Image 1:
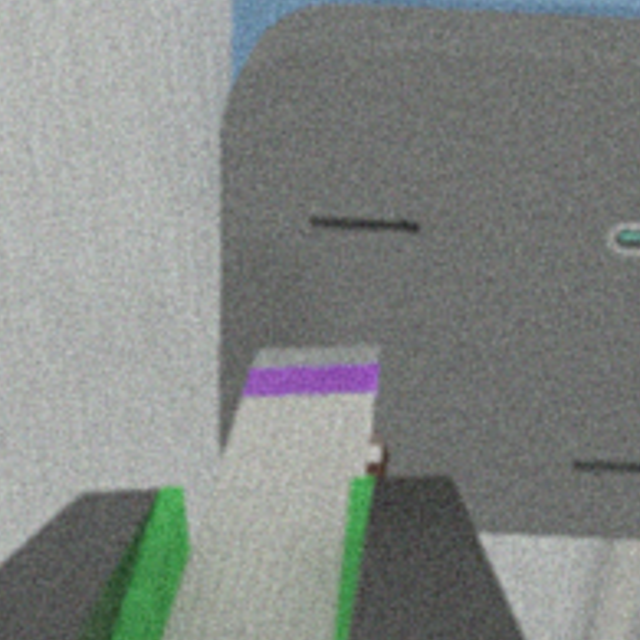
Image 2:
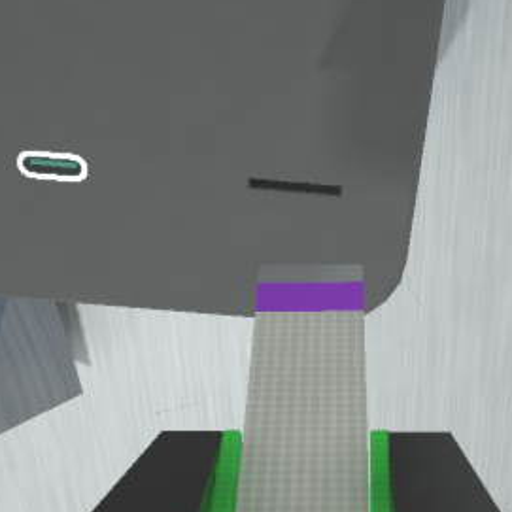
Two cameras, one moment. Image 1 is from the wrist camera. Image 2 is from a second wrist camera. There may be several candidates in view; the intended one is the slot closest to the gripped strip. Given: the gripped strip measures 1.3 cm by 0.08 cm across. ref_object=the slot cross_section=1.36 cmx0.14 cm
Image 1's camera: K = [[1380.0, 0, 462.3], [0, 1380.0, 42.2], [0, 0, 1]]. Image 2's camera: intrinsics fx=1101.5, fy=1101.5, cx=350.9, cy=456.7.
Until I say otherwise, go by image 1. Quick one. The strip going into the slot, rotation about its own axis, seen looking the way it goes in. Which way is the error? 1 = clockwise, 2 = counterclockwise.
2
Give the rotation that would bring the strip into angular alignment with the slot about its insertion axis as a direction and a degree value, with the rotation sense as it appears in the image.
clockwise 6 deg
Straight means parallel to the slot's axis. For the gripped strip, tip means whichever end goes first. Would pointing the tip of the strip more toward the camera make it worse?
No
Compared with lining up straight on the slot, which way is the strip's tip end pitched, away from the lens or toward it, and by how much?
Away from the lens, 2°
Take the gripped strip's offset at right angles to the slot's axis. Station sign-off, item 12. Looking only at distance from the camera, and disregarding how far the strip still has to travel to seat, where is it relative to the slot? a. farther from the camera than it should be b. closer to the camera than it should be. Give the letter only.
a
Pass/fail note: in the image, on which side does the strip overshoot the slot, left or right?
Left
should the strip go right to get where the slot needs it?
yes
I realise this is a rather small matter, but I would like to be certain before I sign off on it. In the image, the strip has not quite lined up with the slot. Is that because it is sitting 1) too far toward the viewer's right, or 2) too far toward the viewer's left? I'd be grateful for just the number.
2
